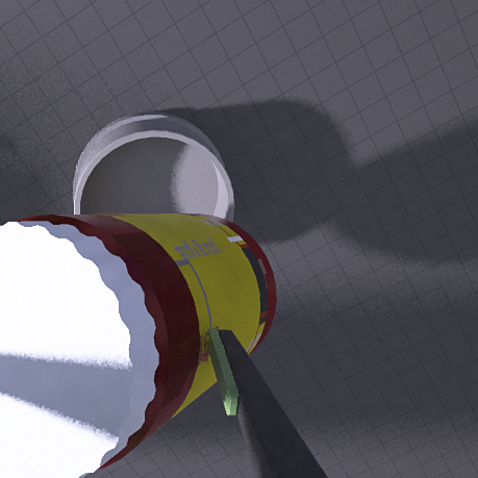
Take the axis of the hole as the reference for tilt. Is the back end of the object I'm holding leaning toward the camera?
Yes.

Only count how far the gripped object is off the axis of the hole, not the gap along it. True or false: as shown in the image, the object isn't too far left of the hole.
True

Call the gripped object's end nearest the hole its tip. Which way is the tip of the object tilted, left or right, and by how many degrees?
Right, 22 degrees

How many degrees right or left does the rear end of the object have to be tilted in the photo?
22° right.

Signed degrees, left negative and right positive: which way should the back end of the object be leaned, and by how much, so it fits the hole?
+22°

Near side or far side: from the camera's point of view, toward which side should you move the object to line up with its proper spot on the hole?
Near side
